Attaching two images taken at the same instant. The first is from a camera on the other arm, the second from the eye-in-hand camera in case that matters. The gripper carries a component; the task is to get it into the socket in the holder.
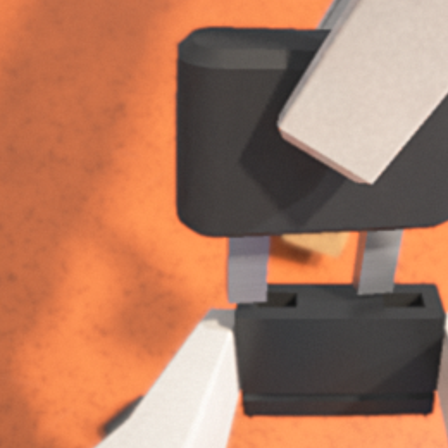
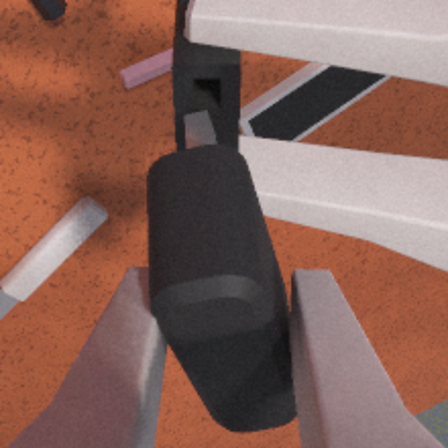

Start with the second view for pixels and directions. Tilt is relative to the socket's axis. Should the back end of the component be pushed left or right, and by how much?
Left, 4.0°

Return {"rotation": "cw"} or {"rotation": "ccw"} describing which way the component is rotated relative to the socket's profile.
{"rotation": "ccw"}

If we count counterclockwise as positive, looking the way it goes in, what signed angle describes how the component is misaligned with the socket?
13.4°

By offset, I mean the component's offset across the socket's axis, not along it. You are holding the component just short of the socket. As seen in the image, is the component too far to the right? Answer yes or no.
Yes

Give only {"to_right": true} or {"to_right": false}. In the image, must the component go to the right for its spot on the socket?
{"to_right": false}

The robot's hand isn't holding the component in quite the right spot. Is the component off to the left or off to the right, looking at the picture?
It's off to the right.

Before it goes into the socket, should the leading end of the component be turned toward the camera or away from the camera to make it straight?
toward

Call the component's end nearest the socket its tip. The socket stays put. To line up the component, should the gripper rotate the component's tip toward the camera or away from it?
Rotate the tip 4.7° toward the camera.

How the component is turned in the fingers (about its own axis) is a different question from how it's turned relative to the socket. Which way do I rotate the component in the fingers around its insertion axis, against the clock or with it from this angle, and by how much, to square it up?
With the clock, 13.7°

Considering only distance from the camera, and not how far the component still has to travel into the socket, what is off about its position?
It is too far from the camera

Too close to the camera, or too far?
Too far.
